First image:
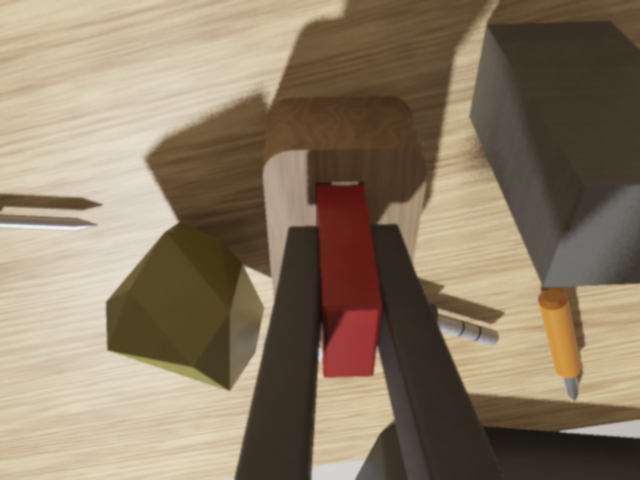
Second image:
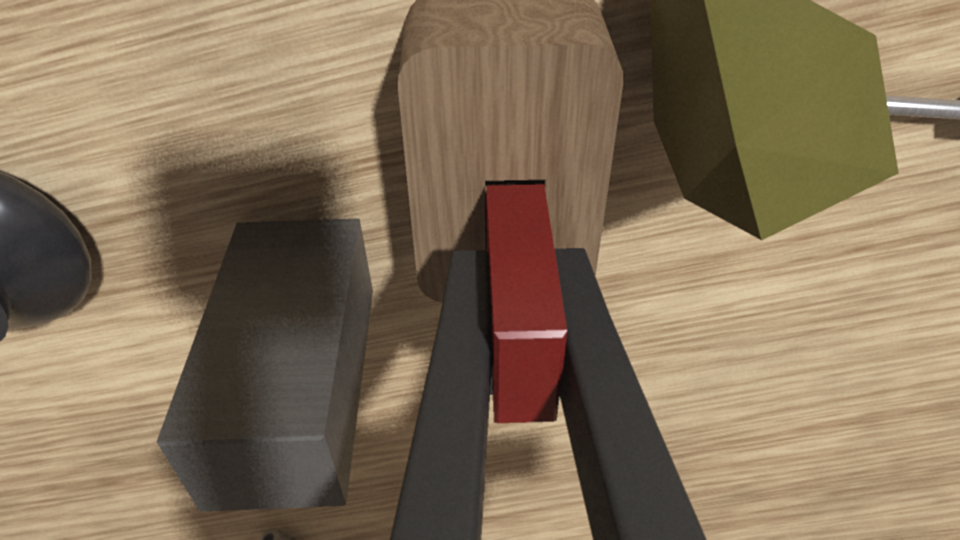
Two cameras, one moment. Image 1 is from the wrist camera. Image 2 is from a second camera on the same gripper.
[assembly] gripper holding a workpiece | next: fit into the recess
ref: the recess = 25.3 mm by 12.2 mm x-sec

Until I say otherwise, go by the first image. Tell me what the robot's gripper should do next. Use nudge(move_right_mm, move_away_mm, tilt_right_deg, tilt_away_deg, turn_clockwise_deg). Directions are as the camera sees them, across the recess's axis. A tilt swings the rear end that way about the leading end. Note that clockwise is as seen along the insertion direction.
nudge(0.0, 0.3, 0, 0, 0)
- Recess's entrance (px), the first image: (339, 220)
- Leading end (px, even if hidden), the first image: (339, 220)
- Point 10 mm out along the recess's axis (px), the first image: (341, 246)
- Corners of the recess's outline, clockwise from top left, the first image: (315, 182), (364, 181), (359, 254), (316, 255)
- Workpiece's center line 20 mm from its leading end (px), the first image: (344, 275)
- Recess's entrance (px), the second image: (513, 228)
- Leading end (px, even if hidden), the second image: (513, 230)
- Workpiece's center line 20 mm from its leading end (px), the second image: (520, 297)
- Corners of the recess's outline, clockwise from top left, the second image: (484, 180), (545, 179), (539, 271), (485, 272)
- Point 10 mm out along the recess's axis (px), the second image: (516, 260)
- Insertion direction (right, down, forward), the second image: [-0.04, -0.68, 0.73]
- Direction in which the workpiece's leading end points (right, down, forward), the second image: [-0.04, -0.68, 0.73]
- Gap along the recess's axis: 0.2 mm
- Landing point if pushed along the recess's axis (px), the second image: (513, 229)
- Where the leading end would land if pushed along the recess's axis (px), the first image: (339, 219)
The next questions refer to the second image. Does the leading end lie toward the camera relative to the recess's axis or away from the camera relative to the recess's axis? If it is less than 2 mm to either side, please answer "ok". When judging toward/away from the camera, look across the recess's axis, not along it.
ok
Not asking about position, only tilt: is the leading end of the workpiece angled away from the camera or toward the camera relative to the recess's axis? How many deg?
0.0°
